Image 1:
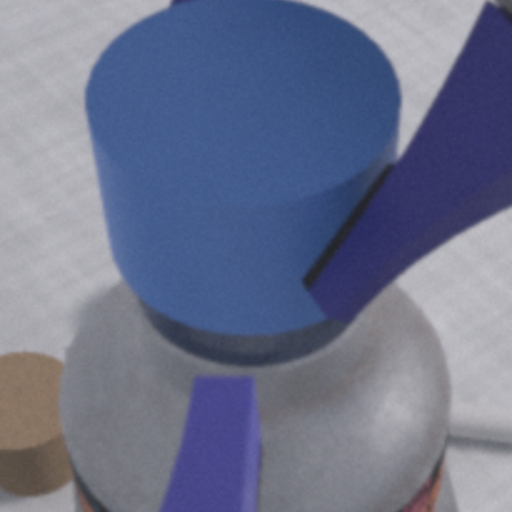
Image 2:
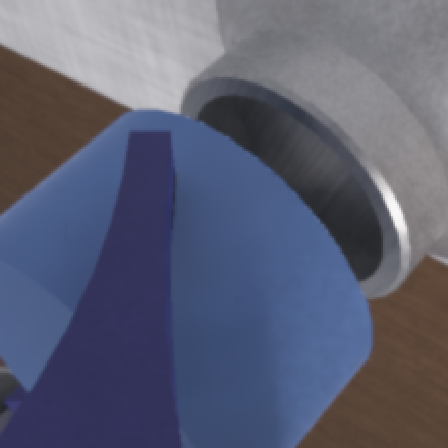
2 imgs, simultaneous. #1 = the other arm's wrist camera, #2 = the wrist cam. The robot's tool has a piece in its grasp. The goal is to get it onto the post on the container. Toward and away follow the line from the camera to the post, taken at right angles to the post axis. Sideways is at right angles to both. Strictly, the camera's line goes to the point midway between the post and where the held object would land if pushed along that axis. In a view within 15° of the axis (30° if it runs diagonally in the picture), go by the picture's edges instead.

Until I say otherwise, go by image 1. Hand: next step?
It's lined up and straight, so push it straight on.
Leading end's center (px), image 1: (251, 227)
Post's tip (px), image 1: (252, 276)
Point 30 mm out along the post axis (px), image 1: (245, 138)
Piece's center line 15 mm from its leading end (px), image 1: (247, 156)
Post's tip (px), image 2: (284, 192)
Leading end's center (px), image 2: (232, 246)
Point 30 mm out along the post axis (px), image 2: (132, 345)
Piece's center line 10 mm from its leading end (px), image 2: (181, 298)
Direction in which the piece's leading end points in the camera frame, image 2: [0.63, -0.58, 0.51]
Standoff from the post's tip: 11.3 mm
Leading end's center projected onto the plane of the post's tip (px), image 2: (285, 193)
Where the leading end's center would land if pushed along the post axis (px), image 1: (253, 276)
